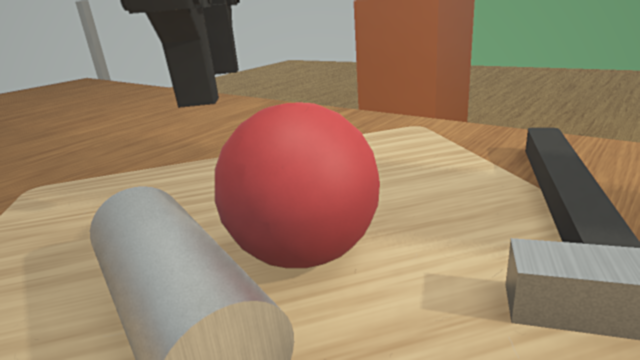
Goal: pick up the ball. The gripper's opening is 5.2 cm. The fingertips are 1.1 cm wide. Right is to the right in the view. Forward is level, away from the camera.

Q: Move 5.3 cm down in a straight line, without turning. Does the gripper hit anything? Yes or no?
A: Yes
